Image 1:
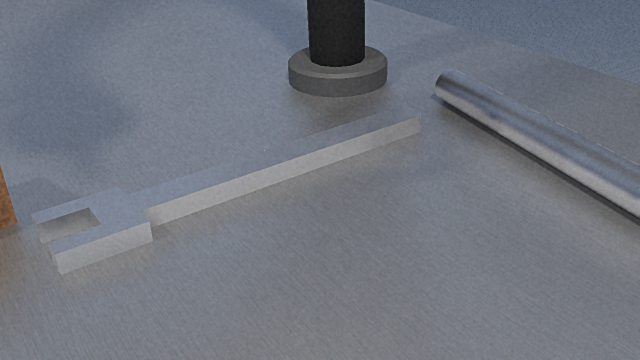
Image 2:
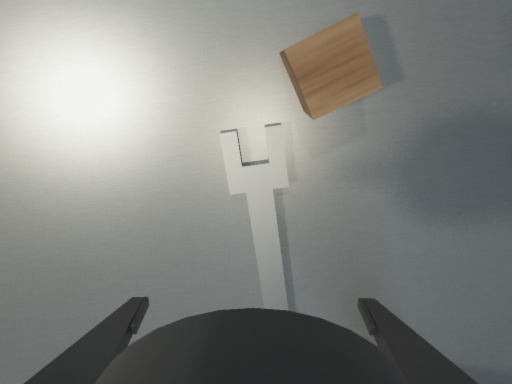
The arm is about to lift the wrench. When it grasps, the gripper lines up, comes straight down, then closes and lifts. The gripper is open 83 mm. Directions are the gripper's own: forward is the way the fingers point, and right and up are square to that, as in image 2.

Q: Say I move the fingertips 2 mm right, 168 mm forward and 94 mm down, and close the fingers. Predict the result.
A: It's held firmly, and lifts cleanly.

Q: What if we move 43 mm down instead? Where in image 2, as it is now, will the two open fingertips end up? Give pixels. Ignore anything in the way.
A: [158, 381] and [346, 382]

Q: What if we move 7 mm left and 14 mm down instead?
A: [136, 328] and [337, 329]

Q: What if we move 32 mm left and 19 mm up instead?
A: [60, 258] and [279, 260]

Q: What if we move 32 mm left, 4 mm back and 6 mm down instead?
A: [65, 319] and [276, 320]

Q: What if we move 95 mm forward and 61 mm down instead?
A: [196, 286] and [311, 287]

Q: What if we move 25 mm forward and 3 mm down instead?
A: [165, 271] and [341, 272]

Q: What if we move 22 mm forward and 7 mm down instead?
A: [164, 283] and [342, 284]
